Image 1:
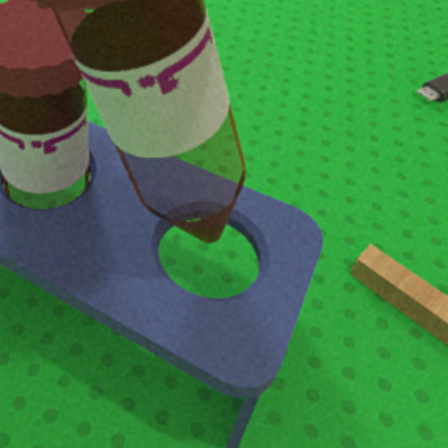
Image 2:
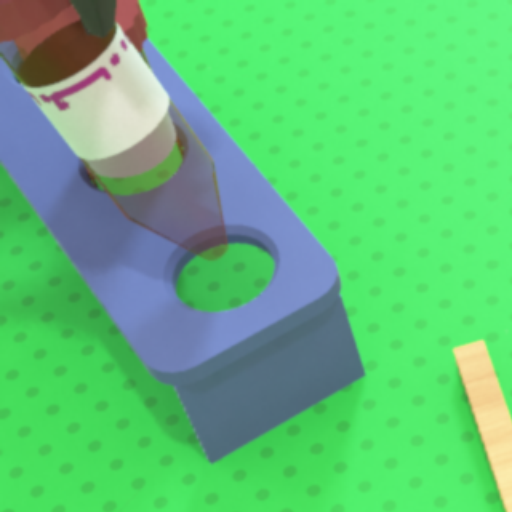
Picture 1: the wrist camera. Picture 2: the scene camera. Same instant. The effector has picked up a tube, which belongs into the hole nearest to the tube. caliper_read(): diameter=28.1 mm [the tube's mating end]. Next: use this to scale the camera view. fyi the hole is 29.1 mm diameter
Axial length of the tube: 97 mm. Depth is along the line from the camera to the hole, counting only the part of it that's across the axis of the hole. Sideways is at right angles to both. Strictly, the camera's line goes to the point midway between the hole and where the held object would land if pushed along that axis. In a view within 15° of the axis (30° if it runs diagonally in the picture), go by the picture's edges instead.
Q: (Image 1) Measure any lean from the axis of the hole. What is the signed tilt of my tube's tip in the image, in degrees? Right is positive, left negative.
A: 18°

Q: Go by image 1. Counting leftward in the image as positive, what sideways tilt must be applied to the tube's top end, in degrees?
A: -18°

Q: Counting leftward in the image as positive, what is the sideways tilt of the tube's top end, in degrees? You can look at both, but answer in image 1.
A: 18°

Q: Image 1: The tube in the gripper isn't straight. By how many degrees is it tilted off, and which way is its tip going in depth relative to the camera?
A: 6°, tip away from the camera

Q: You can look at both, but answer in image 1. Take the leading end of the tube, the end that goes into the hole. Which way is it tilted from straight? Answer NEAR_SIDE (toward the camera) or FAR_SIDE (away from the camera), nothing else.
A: FAR_SIDE

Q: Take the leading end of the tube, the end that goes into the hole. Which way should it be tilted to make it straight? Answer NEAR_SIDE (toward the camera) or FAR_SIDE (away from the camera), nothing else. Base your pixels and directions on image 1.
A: NEAR_SIDE

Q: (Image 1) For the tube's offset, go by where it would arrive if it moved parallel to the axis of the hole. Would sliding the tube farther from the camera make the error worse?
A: Yes

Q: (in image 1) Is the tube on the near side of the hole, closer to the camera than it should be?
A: No

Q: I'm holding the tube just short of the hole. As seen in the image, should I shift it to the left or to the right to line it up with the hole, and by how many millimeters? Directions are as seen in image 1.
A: To the right, 0.8 mm
